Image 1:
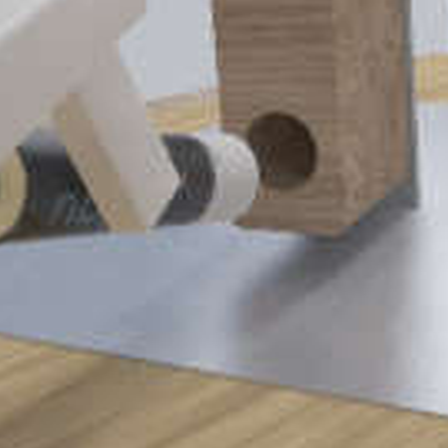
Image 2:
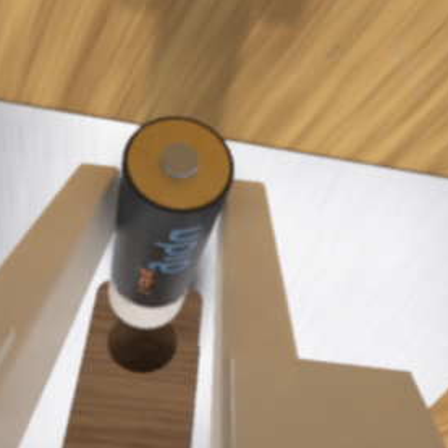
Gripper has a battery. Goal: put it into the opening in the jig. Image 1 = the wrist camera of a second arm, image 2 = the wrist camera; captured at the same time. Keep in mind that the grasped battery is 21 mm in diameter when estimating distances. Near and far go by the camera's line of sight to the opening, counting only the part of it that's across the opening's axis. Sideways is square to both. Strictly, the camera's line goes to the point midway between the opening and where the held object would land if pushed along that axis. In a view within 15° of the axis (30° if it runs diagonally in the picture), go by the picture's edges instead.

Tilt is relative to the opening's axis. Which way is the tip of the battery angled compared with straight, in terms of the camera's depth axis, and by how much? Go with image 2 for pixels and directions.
Away from the camera, 15°
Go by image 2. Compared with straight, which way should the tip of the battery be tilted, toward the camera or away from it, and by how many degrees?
Toward the camera, 15°
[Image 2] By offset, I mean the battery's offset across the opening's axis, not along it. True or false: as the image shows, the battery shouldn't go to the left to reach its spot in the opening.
False
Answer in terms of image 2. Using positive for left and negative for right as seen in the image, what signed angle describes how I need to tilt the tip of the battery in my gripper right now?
-5°
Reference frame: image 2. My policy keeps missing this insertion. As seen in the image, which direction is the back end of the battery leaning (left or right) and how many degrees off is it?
Right, 5 degrees
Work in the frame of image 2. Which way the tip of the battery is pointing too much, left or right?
It points too much to the left.
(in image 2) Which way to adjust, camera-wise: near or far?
Far.
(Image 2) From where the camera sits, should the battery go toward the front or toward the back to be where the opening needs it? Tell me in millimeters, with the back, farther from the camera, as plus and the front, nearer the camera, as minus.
+1.0 mm
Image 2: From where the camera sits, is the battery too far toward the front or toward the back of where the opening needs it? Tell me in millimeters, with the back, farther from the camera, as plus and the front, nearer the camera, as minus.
-1.0 mm
